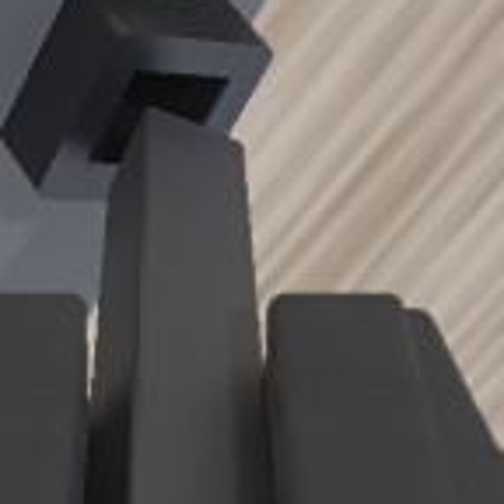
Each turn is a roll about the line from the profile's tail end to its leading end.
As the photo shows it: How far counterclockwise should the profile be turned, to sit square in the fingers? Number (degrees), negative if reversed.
23
